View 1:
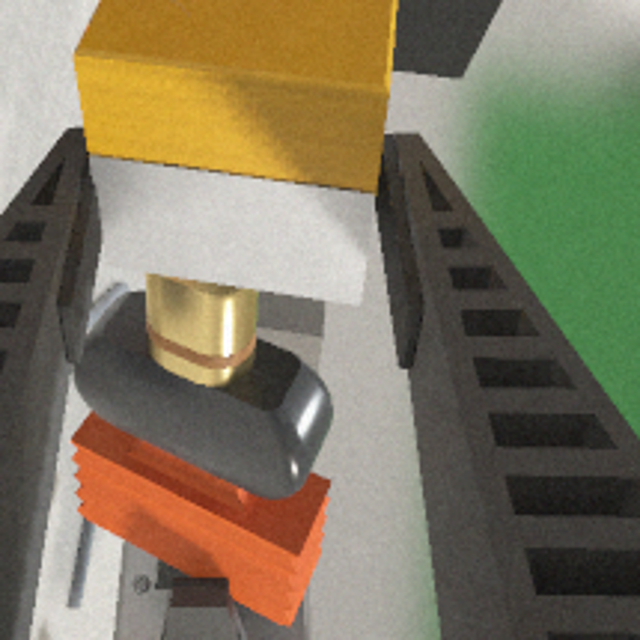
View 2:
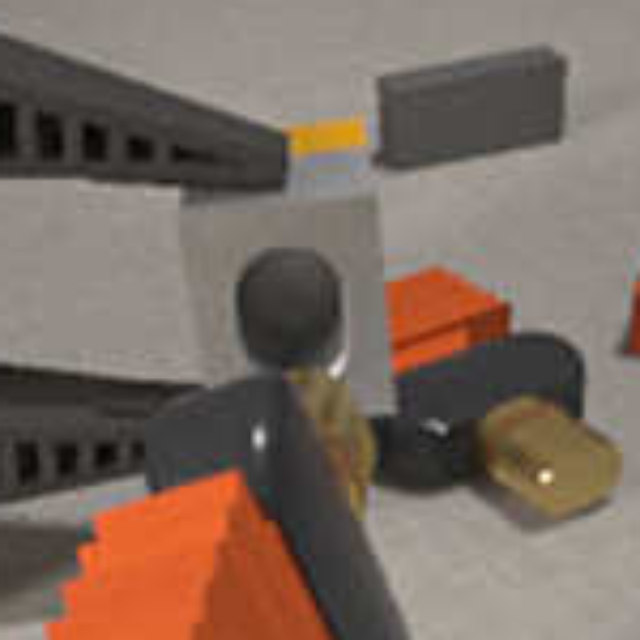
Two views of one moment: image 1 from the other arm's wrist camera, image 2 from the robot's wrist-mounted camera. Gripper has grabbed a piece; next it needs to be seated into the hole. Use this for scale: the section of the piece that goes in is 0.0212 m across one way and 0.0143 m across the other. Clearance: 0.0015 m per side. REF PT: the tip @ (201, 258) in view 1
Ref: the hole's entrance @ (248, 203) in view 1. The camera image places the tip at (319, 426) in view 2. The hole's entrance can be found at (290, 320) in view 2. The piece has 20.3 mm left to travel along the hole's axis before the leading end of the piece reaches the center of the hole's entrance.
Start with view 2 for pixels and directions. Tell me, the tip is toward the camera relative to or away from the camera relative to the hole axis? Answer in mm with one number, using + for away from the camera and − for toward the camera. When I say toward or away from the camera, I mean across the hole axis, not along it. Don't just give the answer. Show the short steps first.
View 2: tip at (319, 426), hole at (290, 320)
View 1: tip at (201, 258), hole at (248, 203)
Let g be the gap along the axis, d the offset away from view 2's camera, and s the offset to the right in view 2
s ≈ 3.5 mm
In view 2 it looks 16.0 mm out along the axis: 0.4 g + 0.92 d - 0.02 s = 16.0
In view 1 it looks 9.6 mm out along the axis: 0.64 g - 0.08 d - 0.77 s = 9.6
Solving: g = 20.3 mm, d = 8.6 mm
So: 8.6

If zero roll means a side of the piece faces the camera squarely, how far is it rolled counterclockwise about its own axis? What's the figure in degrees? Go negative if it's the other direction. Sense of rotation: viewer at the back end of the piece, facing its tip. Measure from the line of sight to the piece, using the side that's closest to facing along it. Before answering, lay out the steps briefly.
Across its tip, its midline runs from (278, 439) to (361, 413)
Square to the camera, that would run from (275, 417) to (363, 436)
So it's rolled about 33° counterclockwise
So: 33

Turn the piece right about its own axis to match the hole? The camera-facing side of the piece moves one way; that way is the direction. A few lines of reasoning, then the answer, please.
Across its tip, its midline runs from (278, 439) to (361, 413)
Matched to the hole, that would run from (275, 428) to (364, 424)
So it's rolled about 16° left
So: Yes

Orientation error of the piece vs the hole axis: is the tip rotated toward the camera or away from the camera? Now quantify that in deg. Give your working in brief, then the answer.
If it were straight, the piece would be seen about 28° from end-on
It's seen about 30° from end-on
Its back end leans 30 - 28 = 2° away from the camera, so its tip points toward the camera
So: Toward, 2°

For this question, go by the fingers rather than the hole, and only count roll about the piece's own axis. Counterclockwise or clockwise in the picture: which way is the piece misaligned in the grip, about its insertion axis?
counterclockwise

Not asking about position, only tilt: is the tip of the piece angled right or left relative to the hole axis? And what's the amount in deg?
Right, 8°

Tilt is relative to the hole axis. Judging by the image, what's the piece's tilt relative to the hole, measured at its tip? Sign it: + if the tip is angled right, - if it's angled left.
8°
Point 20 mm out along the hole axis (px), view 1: (248, 279)
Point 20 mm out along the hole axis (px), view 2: (293, 375)
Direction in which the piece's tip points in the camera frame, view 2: [0.17, -0.57, 0.80]
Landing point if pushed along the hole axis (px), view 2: (315, 368)
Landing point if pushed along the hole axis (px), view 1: (198, 182)
